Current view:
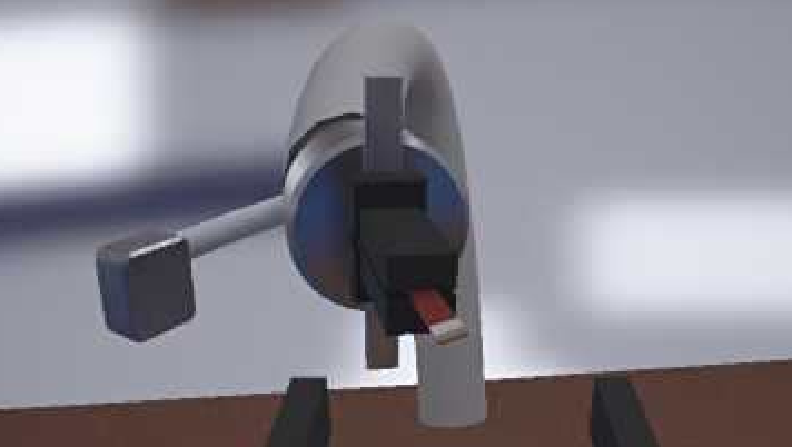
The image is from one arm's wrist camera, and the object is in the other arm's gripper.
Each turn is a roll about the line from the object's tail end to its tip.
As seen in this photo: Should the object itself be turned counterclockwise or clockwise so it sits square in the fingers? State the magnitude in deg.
clockwise, 14.4 degrees

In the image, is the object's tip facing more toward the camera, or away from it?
toward
